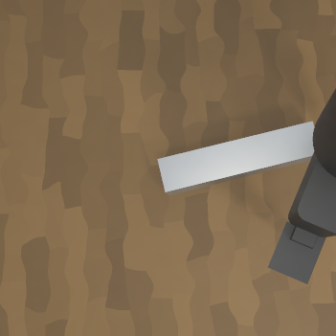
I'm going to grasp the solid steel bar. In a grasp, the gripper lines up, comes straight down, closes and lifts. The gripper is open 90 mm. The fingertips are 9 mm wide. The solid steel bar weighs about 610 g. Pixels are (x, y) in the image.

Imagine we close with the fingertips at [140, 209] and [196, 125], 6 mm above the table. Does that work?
No.
